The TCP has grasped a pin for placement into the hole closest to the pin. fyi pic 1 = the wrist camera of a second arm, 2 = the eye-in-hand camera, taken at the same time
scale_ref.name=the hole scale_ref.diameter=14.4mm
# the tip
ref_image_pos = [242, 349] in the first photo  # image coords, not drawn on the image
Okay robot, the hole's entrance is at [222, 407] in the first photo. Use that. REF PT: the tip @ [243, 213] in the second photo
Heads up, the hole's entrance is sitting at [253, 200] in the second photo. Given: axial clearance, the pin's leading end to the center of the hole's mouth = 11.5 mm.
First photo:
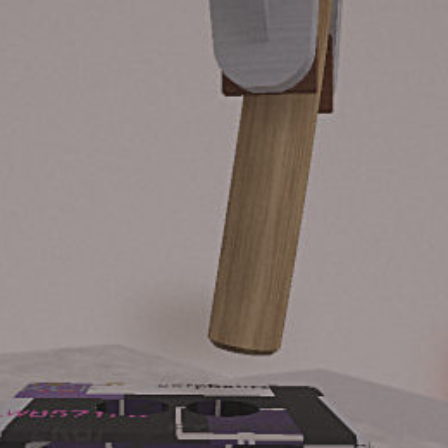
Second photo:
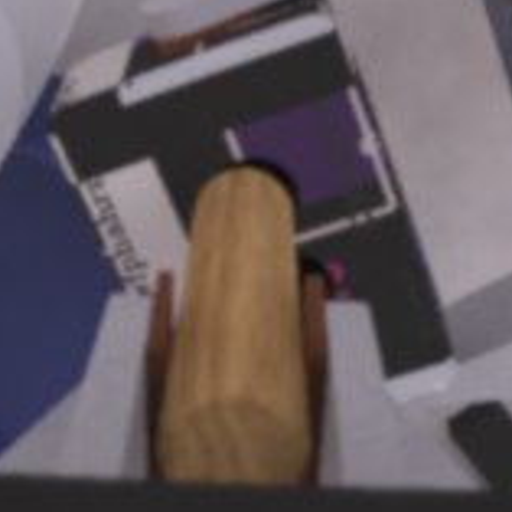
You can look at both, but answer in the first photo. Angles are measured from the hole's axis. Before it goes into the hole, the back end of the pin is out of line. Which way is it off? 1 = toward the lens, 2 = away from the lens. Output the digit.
1
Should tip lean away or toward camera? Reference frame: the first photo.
toward
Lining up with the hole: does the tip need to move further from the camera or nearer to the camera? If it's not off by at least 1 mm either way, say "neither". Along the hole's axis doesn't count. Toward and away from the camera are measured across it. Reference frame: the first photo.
neither
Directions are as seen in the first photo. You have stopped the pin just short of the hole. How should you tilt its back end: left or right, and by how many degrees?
Left, 8°
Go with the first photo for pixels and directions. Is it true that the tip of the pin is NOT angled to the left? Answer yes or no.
no
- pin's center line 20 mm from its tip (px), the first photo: [259, 244]
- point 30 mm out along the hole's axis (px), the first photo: [226, 250]
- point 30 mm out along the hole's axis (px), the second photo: [251, 295]
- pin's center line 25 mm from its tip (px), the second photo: [240, 272]
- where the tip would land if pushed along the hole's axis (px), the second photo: [244, 181]
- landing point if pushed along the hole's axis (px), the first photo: [240, 408]
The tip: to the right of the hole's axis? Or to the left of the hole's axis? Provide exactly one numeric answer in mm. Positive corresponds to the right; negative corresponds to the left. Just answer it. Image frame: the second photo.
-1.5
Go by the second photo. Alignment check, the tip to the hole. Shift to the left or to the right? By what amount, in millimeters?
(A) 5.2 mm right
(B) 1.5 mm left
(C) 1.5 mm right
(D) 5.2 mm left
C
